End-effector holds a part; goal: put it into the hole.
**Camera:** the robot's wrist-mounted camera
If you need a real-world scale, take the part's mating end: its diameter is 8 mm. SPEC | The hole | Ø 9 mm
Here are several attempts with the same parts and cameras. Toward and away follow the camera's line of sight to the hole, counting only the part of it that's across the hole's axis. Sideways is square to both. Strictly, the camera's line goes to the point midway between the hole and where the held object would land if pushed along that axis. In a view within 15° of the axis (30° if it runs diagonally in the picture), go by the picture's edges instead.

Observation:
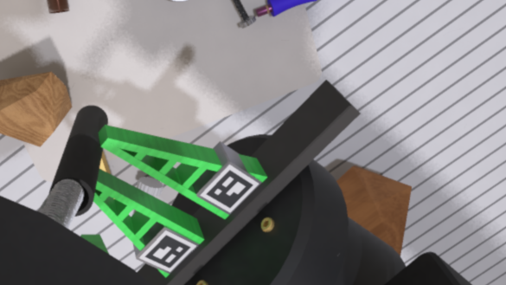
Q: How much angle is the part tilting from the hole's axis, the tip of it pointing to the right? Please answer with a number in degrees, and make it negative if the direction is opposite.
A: 6
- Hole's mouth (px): (71, 197)
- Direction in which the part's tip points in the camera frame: [-0.03, -0.28, 0.96]

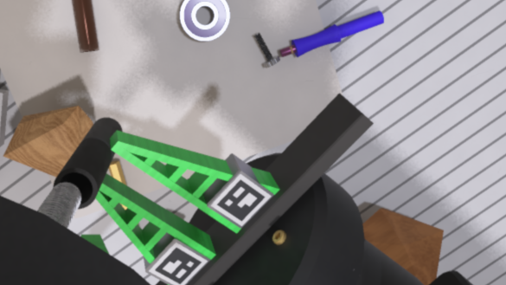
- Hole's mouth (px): (75, 188)
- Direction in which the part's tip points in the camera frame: [-0.04, -0.26, 0.97]

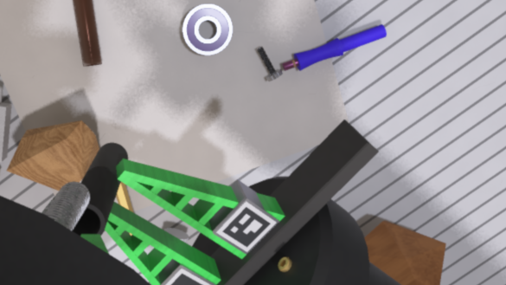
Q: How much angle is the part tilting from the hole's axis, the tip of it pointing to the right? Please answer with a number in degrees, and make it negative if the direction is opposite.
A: 2
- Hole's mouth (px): (83, 223)
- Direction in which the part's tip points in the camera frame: [0.01, -0.26, 0.96]

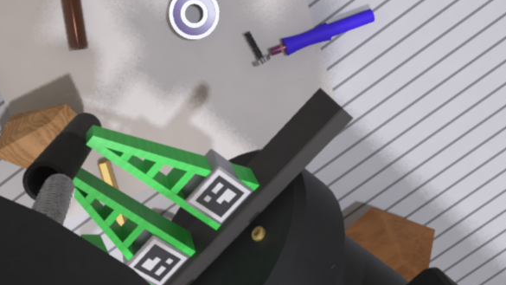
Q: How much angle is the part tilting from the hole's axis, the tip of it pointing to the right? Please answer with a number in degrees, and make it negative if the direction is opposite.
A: -3
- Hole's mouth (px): (45, 182)
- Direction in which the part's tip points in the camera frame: [-0.08, -0.33, 0.94]

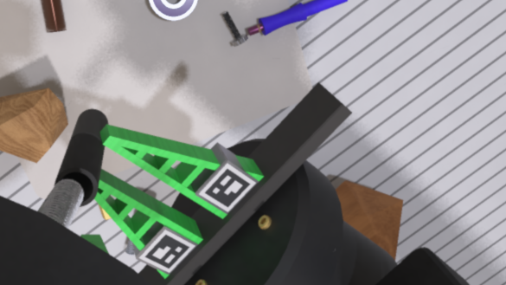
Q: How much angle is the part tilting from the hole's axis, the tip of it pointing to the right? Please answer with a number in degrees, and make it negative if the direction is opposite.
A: 6
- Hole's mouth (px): (76, 187)
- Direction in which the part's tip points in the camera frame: [-0.03, -0.28, 0.96]

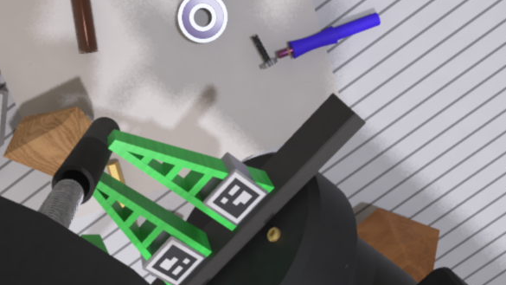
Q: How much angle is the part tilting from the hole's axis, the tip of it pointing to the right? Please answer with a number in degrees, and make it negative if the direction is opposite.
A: 0
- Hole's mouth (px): (73, 185)
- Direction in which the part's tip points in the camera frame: [-0.03, -0.28, 0.96]

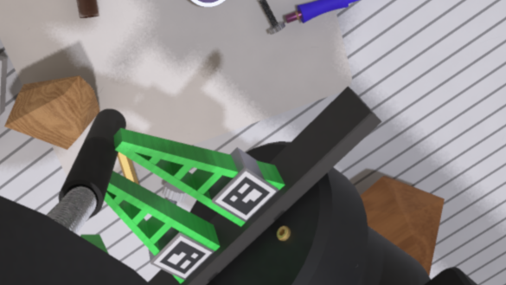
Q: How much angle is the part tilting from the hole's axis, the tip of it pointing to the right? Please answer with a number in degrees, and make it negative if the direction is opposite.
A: 8
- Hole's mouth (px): (80, 199)
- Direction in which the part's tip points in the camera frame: [0.05, -0.22, 0.97]
